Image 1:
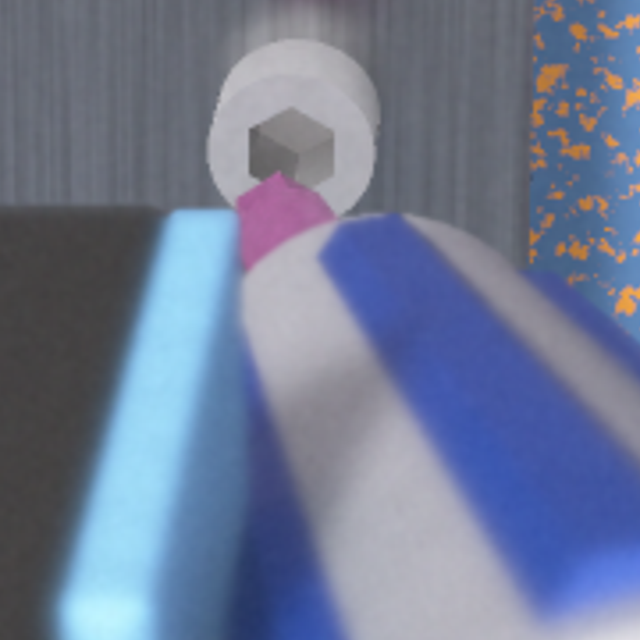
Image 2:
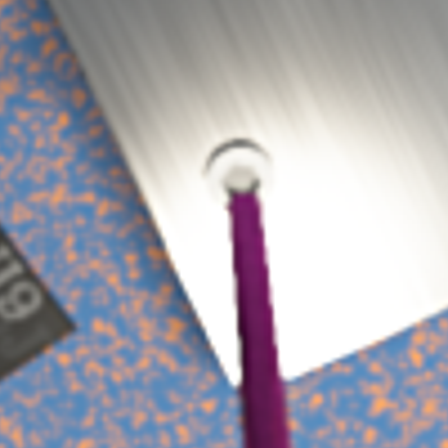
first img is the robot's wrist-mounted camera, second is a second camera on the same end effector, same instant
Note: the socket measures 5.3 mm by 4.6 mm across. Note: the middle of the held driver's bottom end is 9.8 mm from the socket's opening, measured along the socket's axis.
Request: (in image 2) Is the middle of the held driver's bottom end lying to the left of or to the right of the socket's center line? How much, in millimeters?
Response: 0 mm
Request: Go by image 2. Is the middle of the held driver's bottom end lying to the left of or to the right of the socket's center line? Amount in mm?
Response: 0 mm
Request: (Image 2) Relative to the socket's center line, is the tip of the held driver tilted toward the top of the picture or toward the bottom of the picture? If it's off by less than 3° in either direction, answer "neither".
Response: up
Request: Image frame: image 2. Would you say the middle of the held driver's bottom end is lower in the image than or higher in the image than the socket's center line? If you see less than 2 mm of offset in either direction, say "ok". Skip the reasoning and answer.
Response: ok
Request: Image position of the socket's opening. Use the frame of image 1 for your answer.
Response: (291, 152)
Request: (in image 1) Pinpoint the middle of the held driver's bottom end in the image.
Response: (278, 220)
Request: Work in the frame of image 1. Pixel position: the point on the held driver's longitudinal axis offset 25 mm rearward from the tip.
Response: (309, 275)
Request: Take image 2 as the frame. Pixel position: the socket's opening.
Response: (241, 182)
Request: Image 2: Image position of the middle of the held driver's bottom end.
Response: (245, 205)
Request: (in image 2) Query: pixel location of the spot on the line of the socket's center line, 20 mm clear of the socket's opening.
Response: (247, 222)
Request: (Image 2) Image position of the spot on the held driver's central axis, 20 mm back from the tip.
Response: (254, 307)
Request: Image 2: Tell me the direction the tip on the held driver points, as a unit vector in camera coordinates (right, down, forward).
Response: [-0.02, -0.60, 0.80]
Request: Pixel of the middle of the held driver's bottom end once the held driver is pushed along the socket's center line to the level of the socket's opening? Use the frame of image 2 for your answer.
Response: (241, 186)
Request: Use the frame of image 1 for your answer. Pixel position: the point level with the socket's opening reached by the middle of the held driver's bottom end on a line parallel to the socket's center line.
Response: (294, 143)
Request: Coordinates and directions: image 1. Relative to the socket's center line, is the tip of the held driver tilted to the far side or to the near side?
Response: far side
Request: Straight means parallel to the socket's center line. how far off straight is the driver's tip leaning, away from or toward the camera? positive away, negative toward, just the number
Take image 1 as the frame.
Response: +20°
